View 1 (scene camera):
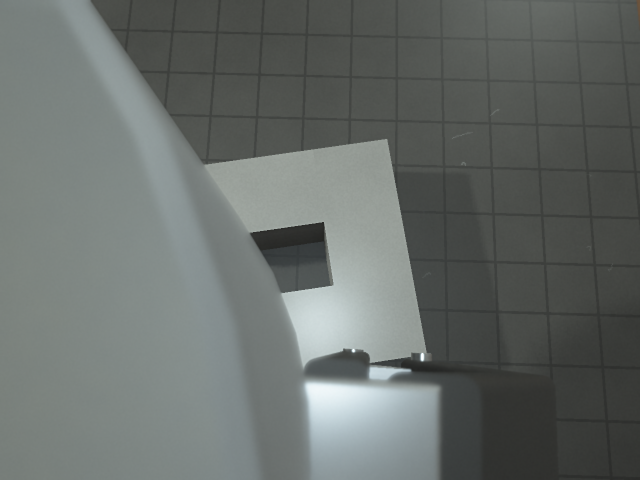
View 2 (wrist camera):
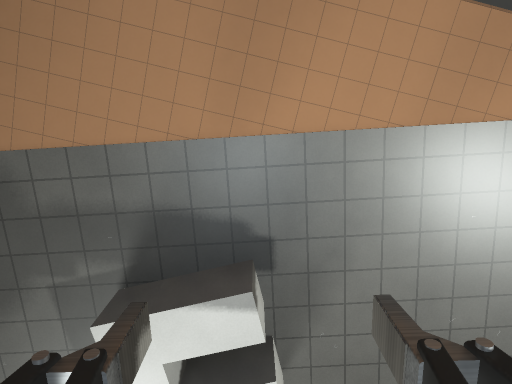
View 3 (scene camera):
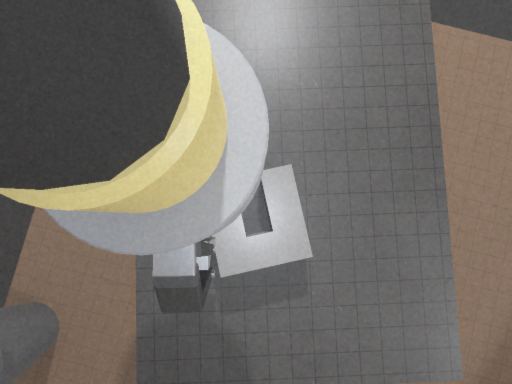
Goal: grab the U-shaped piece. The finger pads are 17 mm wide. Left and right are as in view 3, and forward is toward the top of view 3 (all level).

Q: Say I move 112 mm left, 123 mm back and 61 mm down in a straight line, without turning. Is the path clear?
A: No.
